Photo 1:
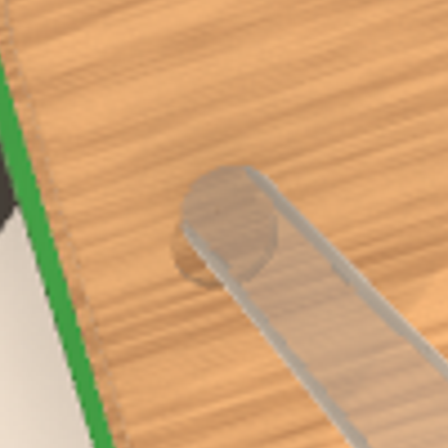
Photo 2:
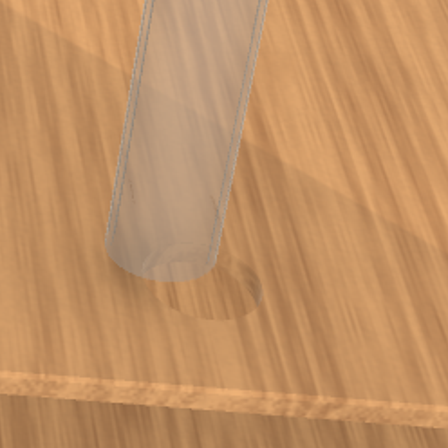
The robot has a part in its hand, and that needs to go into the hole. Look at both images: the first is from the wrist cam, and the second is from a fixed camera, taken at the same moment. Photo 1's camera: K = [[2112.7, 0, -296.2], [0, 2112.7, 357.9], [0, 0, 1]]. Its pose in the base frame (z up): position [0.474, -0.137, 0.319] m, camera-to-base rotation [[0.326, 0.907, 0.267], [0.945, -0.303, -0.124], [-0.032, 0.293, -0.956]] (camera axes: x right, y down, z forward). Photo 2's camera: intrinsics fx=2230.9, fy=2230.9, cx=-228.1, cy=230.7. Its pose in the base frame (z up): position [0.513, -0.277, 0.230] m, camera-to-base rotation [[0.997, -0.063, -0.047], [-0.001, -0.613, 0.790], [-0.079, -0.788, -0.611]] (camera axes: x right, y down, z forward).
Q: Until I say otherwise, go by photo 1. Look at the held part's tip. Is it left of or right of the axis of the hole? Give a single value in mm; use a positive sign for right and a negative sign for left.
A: -0.6

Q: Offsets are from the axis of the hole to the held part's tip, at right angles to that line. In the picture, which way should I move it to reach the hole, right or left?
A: right

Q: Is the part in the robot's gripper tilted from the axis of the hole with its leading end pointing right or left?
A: Left

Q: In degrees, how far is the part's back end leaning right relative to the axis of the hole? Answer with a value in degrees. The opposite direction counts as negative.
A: 2

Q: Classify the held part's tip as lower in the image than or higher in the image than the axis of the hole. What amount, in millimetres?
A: Higher, 4.7 mm

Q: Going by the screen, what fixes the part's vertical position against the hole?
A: Bring it lower

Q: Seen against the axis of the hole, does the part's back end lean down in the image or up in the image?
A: Up

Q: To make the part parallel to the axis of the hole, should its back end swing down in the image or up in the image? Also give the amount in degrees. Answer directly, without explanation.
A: Down, 4°
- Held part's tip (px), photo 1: (229, 212)
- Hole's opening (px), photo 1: (224, 241)
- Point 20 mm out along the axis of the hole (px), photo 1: (272, 319)
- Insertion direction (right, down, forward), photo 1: [-0.03, -0.45, 0.89]
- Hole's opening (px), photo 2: (202, 280)
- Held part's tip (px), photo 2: (160, 249)
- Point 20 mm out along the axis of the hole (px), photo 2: (250, 113)
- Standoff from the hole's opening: 2.7 mm
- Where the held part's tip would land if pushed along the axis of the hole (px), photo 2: (154, 271)
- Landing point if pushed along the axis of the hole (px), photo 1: (223, 202)

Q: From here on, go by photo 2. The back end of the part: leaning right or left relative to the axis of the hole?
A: Left

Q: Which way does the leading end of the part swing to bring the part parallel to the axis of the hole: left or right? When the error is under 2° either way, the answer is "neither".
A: Left
